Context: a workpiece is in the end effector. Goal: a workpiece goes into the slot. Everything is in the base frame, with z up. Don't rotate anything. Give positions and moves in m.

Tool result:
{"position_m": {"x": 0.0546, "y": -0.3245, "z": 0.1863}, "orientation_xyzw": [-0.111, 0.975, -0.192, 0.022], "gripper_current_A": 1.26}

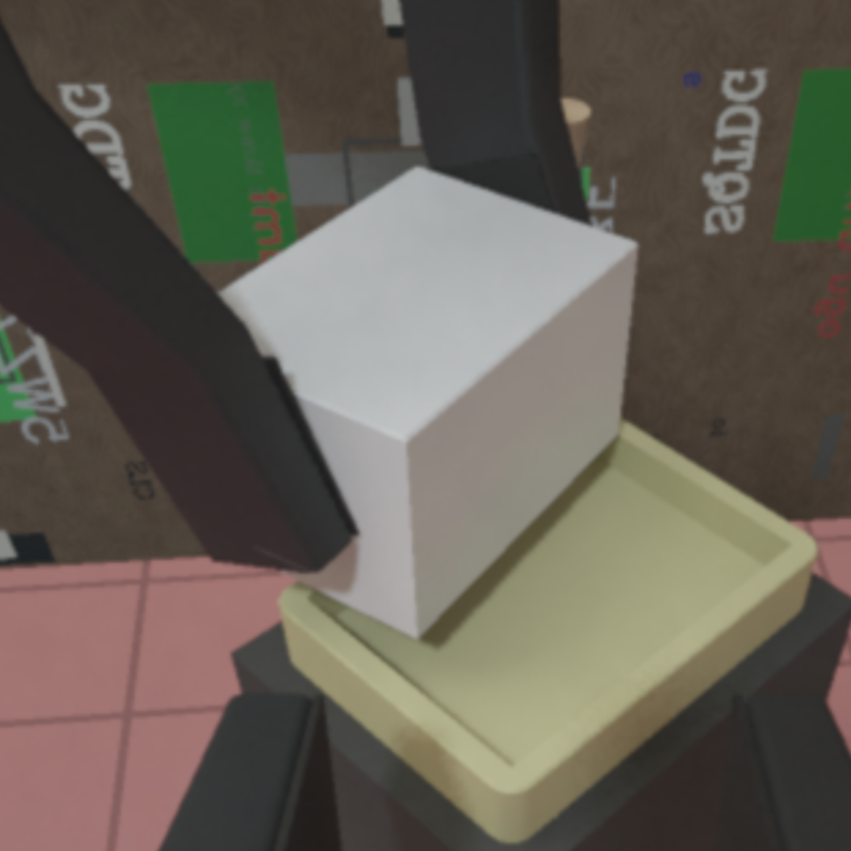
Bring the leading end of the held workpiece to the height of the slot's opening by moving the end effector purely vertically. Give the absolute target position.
{"x": 0.0546, "y": -0.3245, "z": 0.1841}
